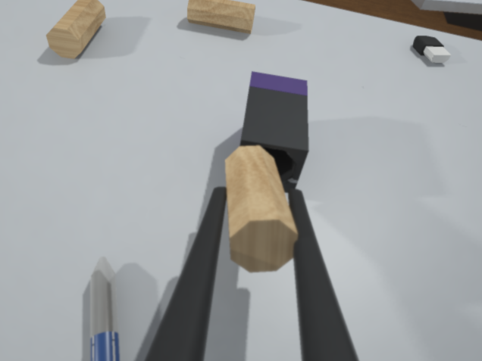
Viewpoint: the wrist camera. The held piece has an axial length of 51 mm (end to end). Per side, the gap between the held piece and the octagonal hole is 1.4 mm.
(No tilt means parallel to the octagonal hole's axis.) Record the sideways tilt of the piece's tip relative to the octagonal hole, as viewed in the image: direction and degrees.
Left, 9.0°
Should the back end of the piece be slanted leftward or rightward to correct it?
It should be slanted leftward.
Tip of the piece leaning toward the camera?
No
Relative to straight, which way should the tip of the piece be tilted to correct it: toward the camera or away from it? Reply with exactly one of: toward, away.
toward
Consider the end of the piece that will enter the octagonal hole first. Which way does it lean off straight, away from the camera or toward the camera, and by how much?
Away from the camera, 18.5°
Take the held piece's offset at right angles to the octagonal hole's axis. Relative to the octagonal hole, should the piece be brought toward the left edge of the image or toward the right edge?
It should be brought toward the right edge.
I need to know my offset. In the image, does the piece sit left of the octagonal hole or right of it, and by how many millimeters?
Left of it, 8 mm
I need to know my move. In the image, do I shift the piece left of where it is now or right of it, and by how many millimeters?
Right of it, 8 mm
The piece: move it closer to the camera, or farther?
Farther
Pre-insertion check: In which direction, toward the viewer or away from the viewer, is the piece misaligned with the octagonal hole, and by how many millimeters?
Toward the viewer, 5 mm
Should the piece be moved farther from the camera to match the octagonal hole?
Yes
